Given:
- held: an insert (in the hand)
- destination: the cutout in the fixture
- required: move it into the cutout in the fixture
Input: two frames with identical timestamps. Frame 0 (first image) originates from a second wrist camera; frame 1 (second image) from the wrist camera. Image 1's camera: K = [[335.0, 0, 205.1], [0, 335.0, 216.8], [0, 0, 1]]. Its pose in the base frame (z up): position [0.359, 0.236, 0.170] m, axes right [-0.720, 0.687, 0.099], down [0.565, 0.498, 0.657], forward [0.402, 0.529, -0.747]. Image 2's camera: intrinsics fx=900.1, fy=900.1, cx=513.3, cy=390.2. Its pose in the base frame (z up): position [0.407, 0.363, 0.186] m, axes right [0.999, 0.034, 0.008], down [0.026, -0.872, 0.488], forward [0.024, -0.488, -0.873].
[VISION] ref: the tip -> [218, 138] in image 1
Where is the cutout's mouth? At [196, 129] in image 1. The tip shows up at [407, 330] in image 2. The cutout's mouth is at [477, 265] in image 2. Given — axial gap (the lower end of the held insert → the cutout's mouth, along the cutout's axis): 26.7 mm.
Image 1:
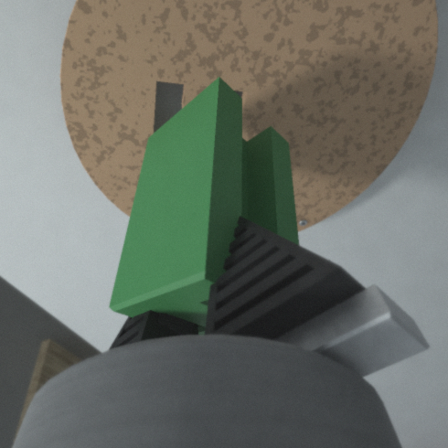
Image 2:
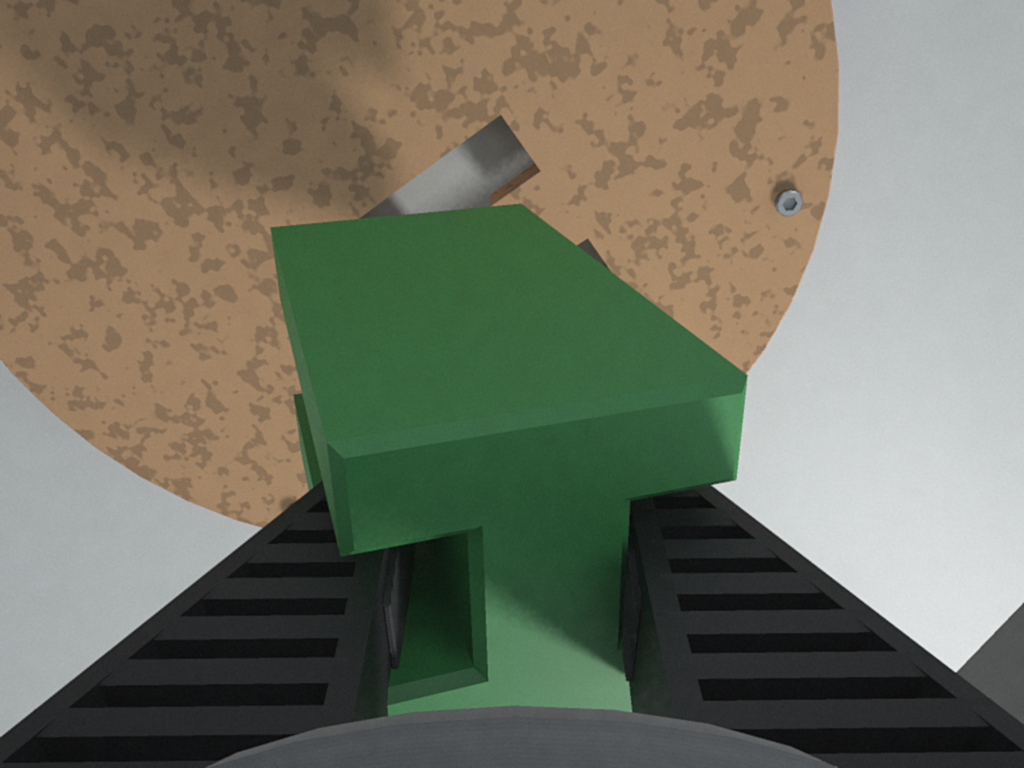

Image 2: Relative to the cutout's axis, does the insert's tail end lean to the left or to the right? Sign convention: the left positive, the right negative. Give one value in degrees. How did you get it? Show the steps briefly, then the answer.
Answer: Tip at [407, 330]
50 mm back along its center line: [488, 473]
If it were straight, that would be at [368, 505]
The difference has a component of 113.3 px to the right
At about 8.16 px/mm, that's 113.3 / 8.16 = 13.9 mm
Its tail end leans asin(13.9 / 50) = 16° that way, so its tip points to the left
Answer: -16

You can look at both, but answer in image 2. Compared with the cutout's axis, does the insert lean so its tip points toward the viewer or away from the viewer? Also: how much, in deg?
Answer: 7° away

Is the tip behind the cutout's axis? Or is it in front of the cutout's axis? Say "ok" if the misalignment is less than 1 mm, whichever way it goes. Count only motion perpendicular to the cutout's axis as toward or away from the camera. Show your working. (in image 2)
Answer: Image 2: tip at [407, 330], cutout at [477, 265]
Image 1: tip at [218, 138], cutout at [196, 129]
Let g be the gap along the axis, d the offset away from image 2's camera, and s the offset to the right in image 2
s ≈ -10.8 mm
In image 2 it looks 12.0 mm out along the axis: 0.36 g + 0.93 d + 0.08 s = 12.0
In image 1 it looks 5.0 mm out along the axis: 0.45 g - 0.79 d + 0.41 s = 5.0
Solving: g = 26.9 mm, d = 3.4 mm
Answer: behind

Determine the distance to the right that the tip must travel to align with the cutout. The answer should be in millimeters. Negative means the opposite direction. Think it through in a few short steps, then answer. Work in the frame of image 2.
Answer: Tip at [407, 330], cutout at [477, 265]
Gap along the axis ≈ 26.7 mm
Pushed straight in, it lands at [420, 272]
Its miss has a component of 55.1 px to the left
Scale that way ≈ 5.11 px/mm
Offset = 55.1 / 5.11 = 10.8 mm
Answer: 10.8

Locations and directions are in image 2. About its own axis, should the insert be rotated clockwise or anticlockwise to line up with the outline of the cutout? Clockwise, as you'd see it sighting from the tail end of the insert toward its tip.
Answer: anticlockwise

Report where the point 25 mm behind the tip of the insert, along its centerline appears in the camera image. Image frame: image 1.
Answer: [214, 185]

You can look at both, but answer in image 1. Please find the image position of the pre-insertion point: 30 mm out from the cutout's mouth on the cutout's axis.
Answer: [202, 162]

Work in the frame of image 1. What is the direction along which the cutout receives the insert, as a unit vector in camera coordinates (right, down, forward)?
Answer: [-0.10, -0.66, 0.75]

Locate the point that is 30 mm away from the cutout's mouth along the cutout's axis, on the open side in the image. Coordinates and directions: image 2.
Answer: [472, 330]

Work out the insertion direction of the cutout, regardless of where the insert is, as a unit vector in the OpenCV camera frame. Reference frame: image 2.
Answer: [-0.01, -0.49, 0.87]

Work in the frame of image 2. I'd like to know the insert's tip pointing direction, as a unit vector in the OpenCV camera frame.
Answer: [-0.30, -0.41, 0.86]

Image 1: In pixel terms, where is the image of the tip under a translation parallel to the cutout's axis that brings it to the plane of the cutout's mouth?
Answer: [210, 111]
